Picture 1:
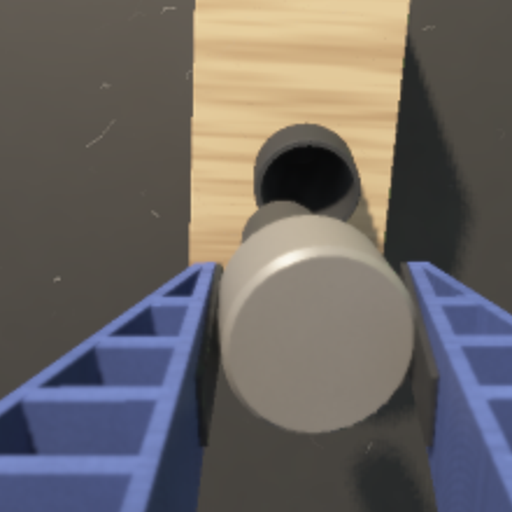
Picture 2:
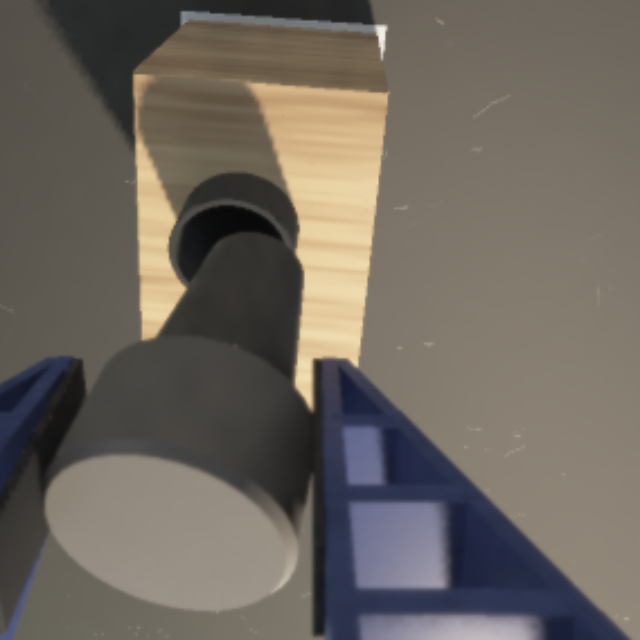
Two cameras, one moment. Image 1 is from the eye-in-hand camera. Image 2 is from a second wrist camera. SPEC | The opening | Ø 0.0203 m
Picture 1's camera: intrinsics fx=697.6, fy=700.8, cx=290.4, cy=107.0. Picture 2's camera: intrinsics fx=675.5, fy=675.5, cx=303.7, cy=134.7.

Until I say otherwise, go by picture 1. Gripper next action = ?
Swing the held stopper's back end 7° left and 6° away from the camera, pivoting on its tip. Move the held stopper 6.7 mm right and 4.1 mm toward the camera. Then guide it straight in.
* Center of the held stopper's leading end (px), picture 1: (281, 239)
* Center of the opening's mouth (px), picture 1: (307, 190)
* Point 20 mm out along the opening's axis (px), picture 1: (315, 232)
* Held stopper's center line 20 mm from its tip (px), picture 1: (297, 279)
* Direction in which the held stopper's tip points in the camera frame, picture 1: [-0.15, -0.16, 0.98]
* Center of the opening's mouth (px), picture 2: (231, 255)
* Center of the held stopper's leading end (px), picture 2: (255, 272)
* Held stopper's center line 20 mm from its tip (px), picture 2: (222, 369)
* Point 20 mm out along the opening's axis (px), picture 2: (210, 324)
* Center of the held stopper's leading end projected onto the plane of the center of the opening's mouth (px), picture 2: (264, 232)
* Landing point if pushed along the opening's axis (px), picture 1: (279, 211)
